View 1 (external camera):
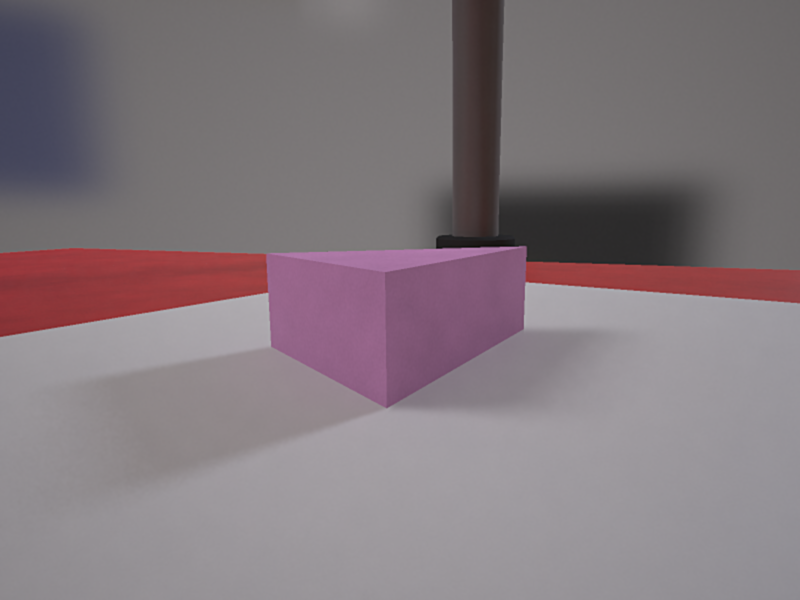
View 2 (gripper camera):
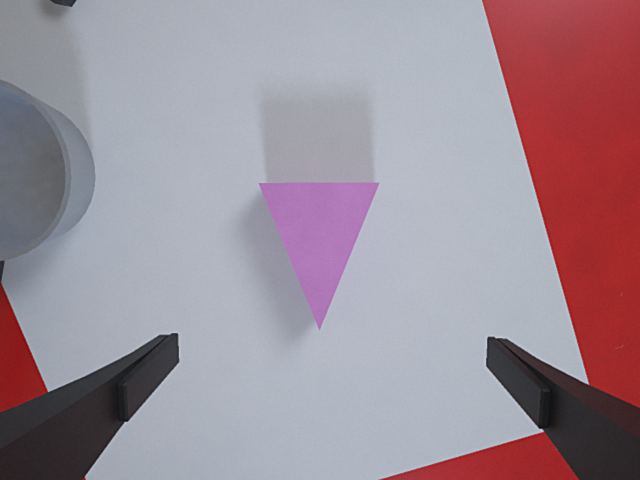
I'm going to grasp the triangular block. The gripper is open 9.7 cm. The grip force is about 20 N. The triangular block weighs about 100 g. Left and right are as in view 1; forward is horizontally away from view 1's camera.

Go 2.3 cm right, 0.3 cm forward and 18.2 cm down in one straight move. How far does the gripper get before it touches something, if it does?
About 16.8 cm
